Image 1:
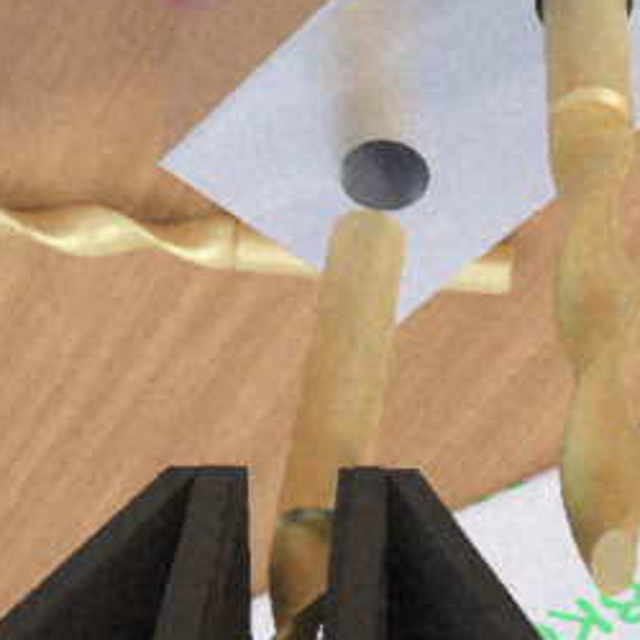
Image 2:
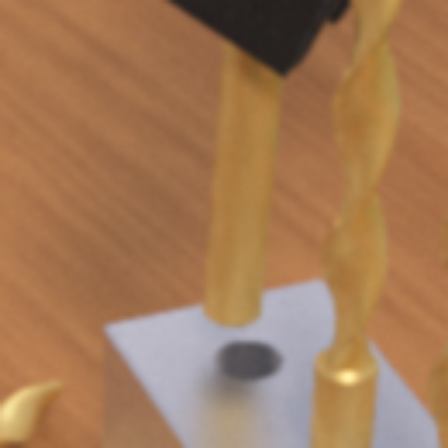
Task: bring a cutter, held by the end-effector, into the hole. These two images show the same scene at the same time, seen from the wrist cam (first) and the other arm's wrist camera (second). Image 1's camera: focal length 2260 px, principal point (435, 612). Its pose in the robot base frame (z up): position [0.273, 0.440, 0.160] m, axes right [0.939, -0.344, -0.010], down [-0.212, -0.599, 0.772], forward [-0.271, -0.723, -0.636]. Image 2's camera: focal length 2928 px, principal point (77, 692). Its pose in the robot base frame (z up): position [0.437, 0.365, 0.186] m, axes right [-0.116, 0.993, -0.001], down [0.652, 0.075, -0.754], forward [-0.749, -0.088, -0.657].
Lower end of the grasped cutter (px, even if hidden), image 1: (369, 234)
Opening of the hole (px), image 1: (384, 176)
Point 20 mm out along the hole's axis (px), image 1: (375, 403)
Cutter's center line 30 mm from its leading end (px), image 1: (304, 599)
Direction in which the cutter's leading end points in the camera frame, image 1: [0.10, -0.77, 0.64]
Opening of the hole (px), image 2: (248, 360)
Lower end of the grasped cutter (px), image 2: (231, 316)
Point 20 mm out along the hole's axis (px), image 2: (258, 146)
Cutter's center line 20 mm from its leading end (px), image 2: (250, 89)
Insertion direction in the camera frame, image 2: [0.00, 0.75, 0.66]
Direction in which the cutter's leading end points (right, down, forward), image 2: [-0.04, 0.80, 0.60]
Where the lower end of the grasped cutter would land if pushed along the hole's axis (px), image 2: (230, 348)
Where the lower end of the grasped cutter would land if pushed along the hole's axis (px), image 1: (370, 201)

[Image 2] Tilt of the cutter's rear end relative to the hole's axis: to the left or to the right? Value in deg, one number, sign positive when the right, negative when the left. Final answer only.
2

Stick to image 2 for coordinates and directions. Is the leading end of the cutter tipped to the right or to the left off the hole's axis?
Left

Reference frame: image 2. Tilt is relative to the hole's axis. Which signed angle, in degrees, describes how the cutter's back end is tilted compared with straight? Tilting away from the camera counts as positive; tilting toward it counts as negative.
+5°

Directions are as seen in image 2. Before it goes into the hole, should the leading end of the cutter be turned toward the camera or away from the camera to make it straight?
away

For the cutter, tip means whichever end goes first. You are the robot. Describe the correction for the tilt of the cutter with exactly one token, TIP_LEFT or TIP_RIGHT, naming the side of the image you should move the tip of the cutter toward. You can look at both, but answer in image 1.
TIP_LEFT

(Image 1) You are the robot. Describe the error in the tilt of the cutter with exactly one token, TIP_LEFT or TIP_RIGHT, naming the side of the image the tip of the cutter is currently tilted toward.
TIP_RIGHT
